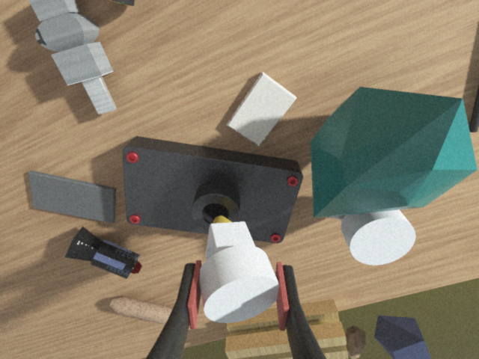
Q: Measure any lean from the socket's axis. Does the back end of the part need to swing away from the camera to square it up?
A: No
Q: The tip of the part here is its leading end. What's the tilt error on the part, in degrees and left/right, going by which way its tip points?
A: 16° left
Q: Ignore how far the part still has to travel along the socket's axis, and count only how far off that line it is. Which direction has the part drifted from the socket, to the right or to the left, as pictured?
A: It has drifted to the right.
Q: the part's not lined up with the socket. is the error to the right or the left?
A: to the right
